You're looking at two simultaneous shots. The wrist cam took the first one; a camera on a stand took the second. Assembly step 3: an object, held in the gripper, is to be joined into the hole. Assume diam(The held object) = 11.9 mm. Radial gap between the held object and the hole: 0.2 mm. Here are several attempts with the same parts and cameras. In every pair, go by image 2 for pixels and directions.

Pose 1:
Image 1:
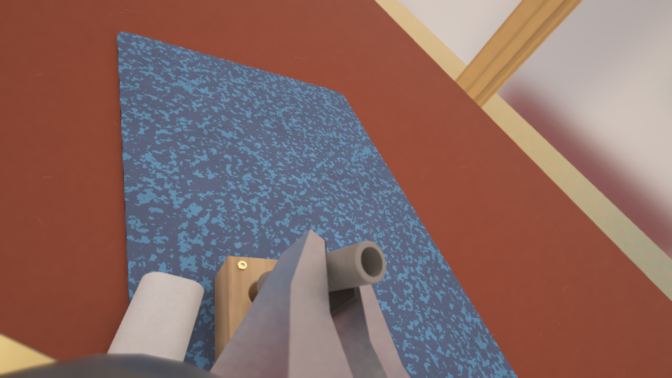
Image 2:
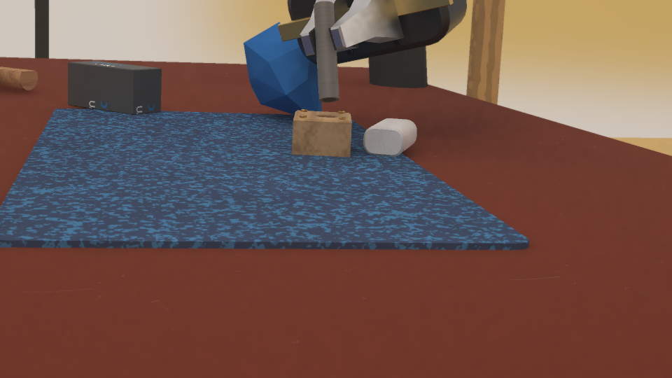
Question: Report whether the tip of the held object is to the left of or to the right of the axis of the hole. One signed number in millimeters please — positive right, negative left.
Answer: 0.7

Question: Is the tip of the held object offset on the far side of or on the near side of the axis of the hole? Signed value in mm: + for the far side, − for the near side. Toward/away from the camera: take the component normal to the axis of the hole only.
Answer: 1.4

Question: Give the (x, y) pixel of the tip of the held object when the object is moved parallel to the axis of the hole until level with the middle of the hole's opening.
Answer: (328, 115)

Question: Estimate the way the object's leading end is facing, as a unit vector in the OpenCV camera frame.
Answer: [0.06, 0.98, -0.17]

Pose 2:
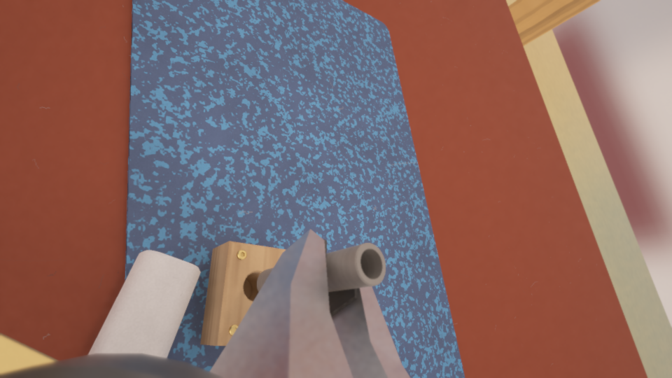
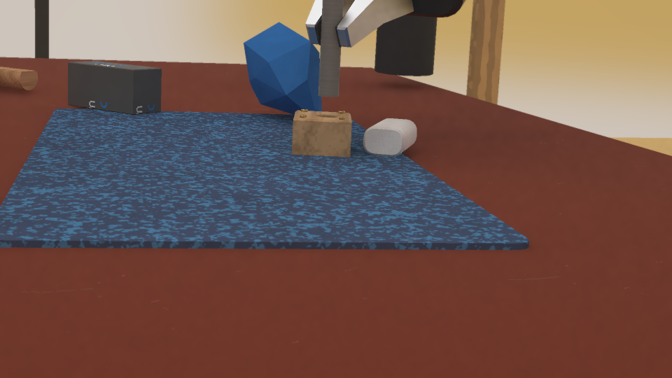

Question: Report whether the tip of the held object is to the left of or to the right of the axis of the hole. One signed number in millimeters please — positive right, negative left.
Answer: 0.2

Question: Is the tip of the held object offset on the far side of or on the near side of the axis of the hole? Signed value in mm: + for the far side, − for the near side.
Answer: 0.0

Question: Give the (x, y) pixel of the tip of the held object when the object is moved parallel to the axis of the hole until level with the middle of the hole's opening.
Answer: (327, 116)

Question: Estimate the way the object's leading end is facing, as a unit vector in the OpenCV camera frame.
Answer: [-0.05, 0.98, 0.19]

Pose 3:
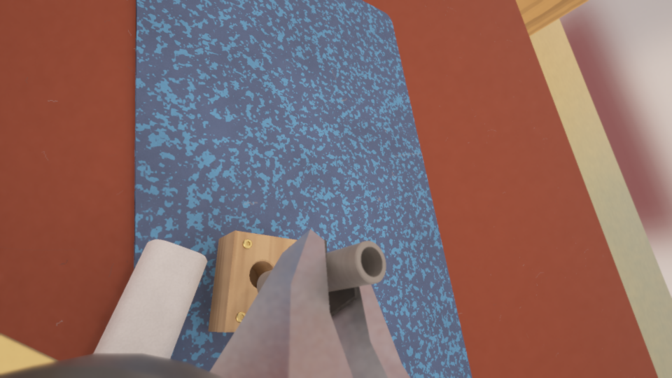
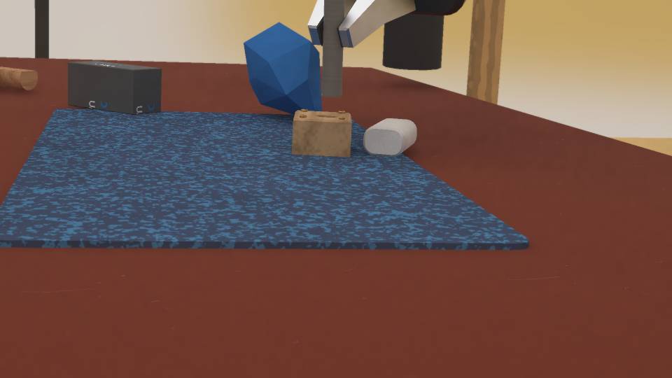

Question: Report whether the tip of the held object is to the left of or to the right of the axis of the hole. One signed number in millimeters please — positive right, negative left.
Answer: 2.0

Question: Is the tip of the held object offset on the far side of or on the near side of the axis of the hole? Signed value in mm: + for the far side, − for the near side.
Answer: 5.7

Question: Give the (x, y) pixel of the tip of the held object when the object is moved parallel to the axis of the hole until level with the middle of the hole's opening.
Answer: (330, 115)

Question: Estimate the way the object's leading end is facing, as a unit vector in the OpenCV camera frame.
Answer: [-0.03, 0.97, 0.23]

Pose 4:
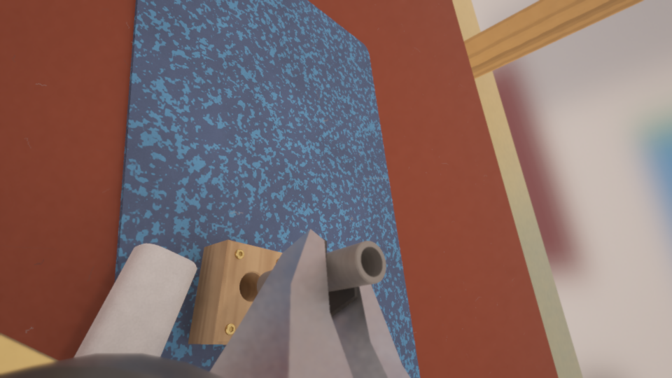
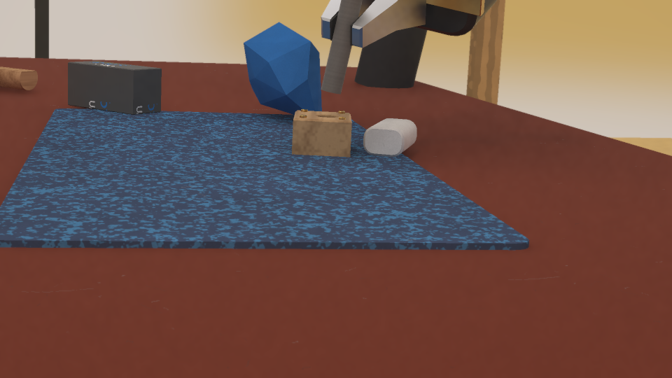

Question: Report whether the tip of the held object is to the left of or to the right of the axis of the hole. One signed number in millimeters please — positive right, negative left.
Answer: 1.5

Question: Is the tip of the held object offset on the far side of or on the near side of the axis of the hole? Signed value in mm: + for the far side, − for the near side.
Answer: 1.2

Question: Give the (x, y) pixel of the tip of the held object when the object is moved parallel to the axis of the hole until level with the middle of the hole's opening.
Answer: (329, 115)

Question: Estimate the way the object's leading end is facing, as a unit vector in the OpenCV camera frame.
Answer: [-0.22, 0.96, 0.19]

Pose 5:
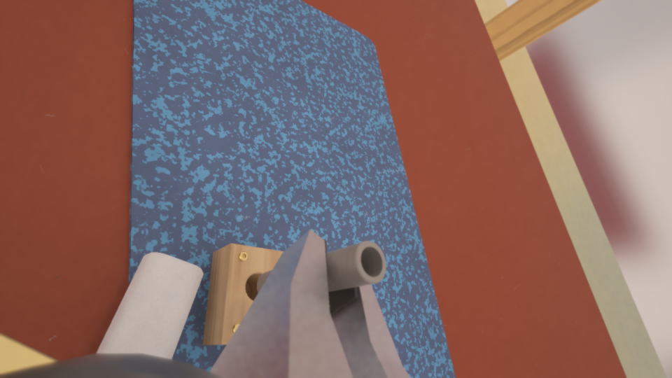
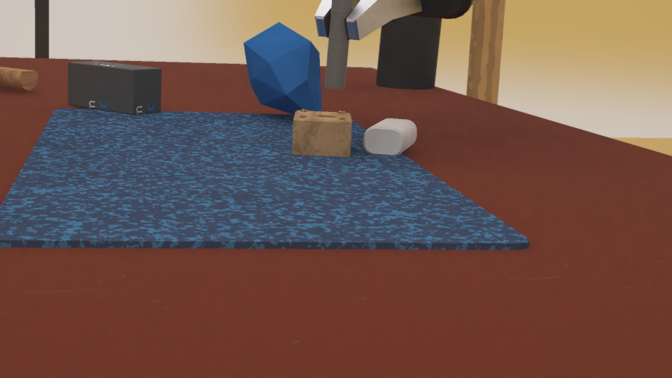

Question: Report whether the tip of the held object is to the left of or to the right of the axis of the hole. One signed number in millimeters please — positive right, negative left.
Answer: 3.6

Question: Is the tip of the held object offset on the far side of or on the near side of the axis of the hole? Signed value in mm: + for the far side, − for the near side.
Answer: 2.1

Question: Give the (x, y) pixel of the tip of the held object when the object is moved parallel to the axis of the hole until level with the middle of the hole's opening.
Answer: (333, 115)

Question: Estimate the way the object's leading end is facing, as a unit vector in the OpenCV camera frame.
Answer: [-0.09, 0.98, 0.17]

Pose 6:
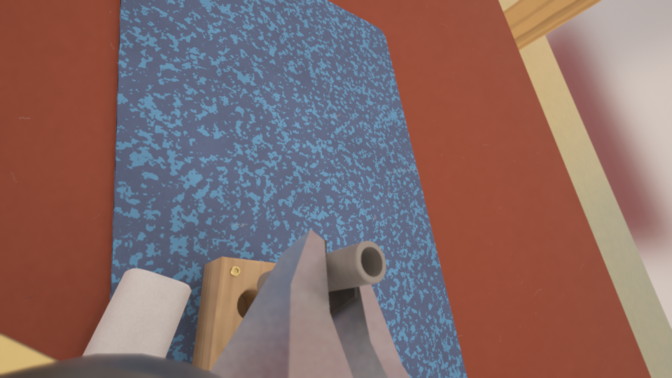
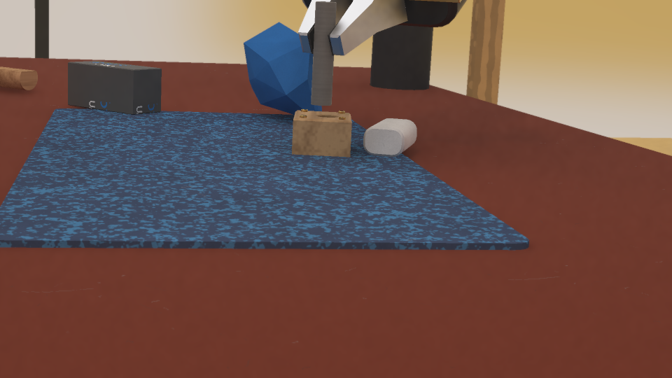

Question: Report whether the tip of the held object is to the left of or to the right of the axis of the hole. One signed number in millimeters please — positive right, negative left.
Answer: -3.8

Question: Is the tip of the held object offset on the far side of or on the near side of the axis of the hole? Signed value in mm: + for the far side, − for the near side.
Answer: -6.7

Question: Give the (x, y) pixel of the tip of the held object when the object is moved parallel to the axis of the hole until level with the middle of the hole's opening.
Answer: (320, 117)

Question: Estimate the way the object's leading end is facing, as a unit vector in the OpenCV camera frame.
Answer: [-0.05, 0.98, 0.19]
